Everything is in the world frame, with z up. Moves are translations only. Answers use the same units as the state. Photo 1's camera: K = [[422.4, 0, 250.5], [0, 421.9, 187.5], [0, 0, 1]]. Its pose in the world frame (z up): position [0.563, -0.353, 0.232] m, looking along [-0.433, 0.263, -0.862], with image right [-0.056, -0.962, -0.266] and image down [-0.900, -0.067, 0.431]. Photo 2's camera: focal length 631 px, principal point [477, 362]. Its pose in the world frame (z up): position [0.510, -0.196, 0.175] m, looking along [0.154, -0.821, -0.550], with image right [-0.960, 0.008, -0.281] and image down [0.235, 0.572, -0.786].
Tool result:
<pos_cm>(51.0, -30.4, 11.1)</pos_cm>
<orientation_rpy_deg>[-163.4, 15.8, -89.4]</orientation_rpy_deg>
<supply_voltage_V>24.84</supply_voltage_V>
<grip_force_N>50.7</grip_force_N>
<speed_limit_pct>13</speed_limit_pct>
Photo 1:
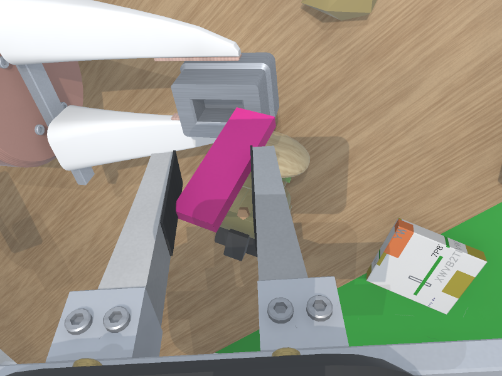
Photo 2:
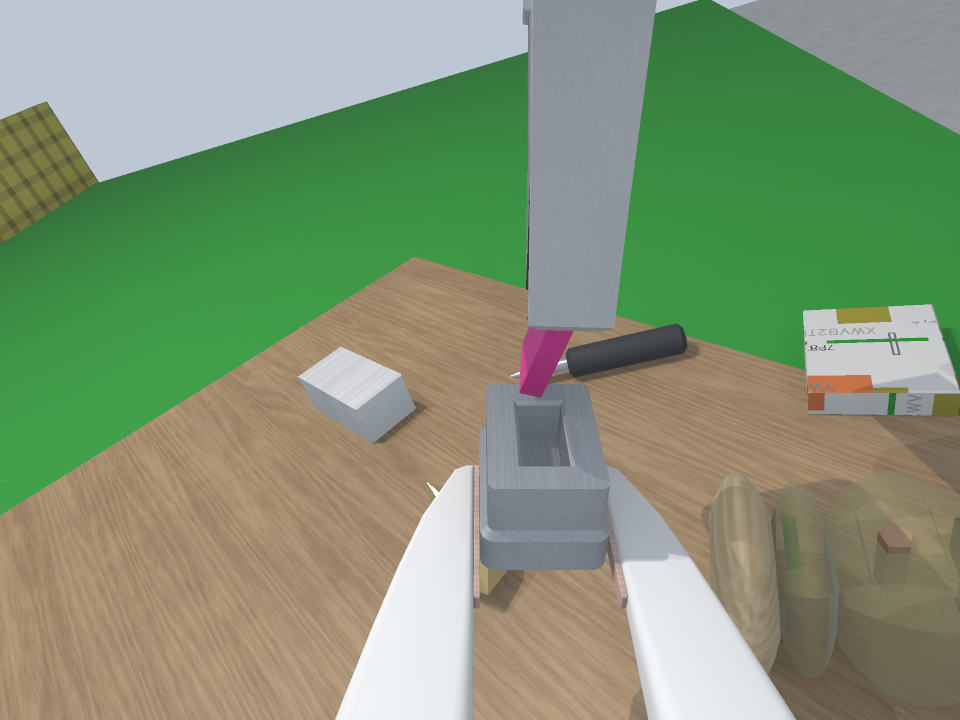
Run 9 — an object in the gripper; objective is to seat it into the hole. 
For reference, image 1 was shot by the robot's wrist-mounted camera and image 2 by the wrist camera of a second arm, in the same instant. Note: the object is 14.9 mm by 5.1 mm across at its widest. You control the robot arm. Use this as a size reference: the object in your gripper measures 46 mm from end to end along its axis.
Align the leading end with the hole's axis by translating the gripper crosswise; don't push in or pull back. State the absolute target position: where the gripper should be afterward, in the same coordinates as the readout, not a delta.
(50.9, -28.8, 11.1)
